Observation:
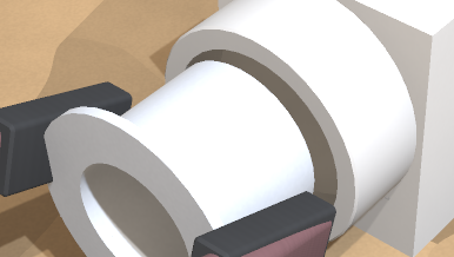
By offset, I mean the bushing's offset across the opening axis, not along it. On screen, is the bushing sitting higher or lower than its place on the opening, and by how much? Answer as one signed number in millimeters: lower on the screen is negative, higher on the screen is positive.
+1.4 mm
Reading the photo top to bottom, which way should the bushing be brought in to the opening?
Toward the bottom
